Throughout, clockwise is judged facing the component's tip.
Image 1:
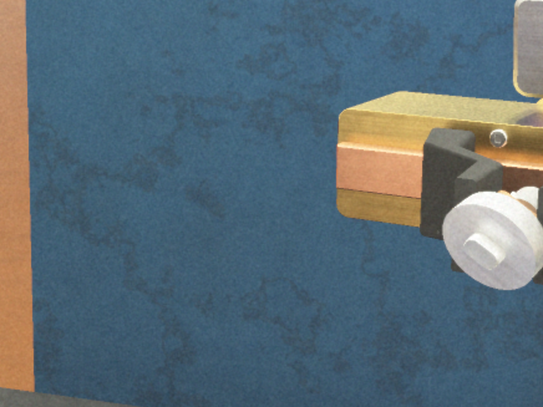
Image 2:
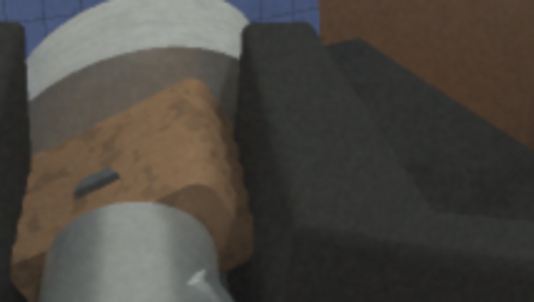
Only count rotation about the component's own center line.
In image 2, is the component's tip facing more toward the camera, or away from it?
Away
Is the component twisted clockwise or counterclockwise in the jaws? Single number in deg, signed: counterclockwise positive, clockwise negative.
-32
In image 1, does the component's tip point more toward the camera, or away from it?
Toward
